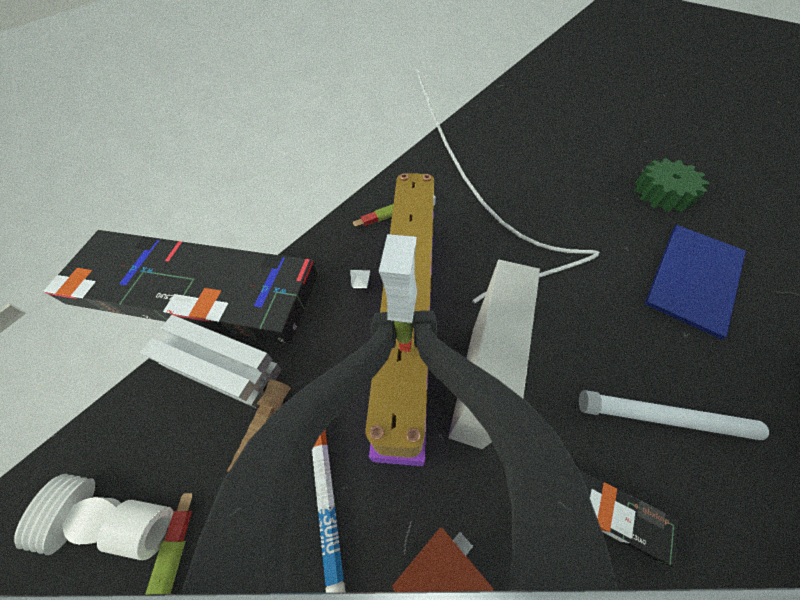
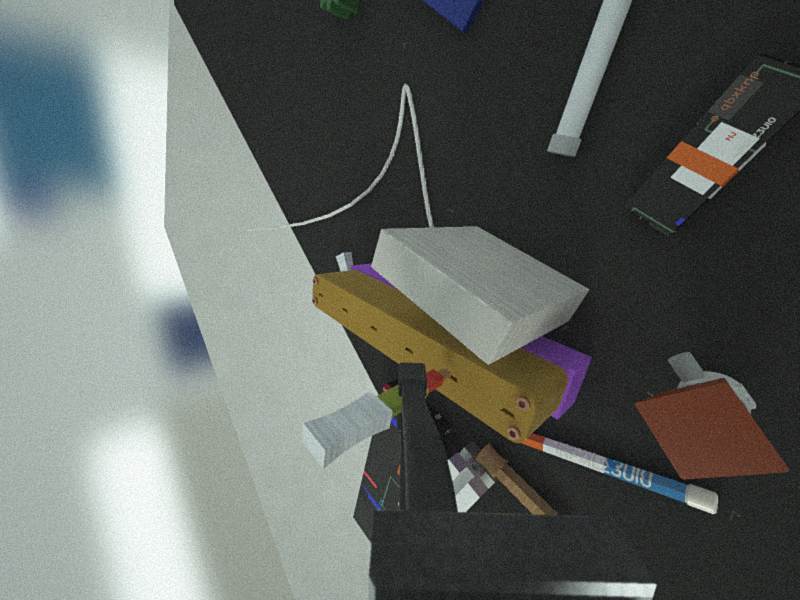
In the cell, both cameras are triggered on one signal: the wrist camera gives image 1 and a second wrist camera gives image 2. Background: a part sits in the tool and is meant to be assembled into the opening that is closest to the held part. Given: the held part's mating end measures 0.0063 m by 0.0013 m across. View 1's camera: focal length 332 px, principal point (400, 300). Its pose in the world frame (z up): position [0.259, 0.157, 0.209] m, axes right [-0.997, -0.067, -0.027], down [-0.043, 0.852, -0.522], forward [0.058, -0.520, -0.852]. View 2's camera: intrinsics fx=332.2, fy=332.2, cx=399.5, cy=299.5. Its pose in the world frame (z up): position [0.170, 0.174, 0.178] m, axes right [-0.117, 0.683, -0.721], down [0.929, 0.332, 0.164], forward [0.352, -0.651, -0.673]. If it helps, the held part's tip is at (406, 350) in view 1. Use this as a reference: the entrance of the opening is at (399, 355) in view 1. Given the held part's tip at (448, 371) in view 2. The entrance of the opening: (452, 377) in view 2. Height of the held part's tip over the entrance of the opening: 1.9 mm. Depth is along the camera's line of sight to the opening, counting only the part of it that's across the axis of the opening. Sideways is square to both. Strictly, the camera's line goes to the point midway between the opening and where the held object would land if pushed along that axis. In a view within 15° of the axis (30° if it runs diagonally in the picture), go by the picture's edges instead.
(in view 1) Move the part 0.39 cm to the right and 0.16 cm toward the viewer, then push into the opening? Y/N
No. That move goes the wrong way. Roll the part 4.8 deg anticlockwise, as seen from its rear end. Shift the part 0.39 cm to the left and 0.16 cm toward the viewer. Then guide it straight in.

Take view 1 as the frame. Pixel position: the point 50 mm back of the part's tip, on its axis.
(402, 303)

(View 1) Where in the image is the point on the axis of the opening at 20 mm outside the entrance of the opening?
(398, 339)

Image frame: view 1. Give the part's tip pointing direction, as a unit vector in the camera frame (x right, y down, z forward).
[0.05, 0.51, 0.86]

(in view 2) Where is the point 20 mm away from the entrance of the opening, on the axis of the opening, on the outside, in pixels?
(427, 390)

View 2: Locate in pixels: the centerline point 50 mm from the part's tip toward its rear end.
(377, 410)

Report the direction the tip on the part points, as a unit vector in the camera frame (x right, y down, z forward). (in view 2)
[0.71, -0.19, 0.68]

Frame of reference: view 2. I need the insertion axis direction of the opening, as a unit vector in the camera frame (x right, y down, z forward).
[0.72, -0.16, 0.67]

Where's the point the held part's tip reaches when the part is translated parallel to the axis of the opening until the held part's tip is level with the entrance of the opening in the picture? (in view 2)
(450, 370)

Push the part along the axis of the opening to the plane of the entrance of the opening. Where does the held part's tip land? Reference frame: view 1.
(406, 351)
